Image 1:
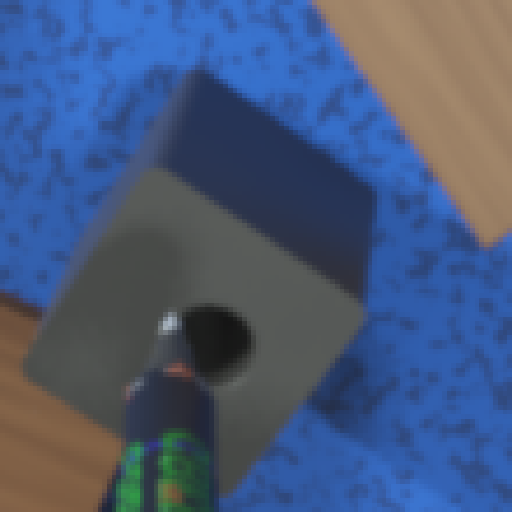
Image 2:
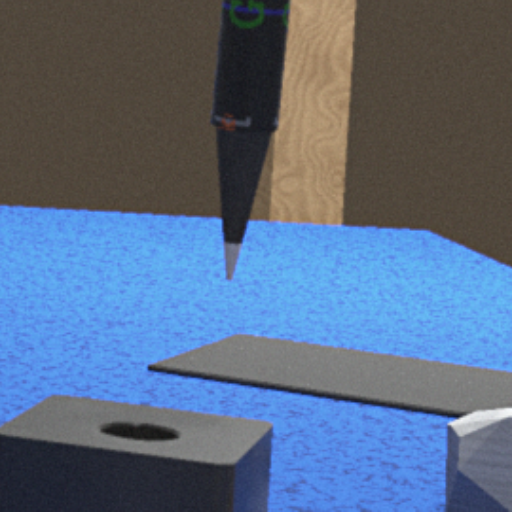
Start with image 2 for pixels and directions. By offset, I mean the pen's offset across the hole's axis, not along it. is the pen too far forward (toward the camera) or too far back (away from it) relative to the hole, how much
too far back, 6.9 mm

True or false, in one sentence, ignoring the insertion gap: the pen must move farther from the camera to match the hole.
False, it must not move farther from the camera.

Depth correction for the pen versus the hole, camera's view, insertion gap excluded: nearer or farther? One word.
nearer

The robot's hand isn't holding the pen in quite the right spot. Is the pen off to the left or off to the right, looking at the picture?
It's off to the right.

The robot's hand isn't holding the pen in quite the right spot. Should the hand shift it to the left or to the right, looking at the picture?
It should shift it to the left.

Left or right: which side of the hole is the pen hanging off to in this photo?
right

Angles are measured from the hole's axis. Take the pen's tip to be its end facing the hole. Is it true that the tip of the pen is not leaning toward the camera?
Yes

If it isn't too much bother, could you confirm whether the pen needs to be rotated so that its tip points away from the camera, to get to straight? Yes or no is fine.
No

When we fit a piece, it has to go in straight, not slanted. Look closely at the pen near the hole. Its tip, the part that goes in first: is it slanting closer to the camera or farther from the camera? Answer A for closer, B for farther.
B

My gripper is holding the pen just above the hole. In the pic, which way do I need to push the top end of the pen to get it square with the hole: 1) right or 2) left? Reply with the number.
2

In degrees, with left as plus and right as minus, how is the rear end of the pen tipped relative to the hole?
-2°
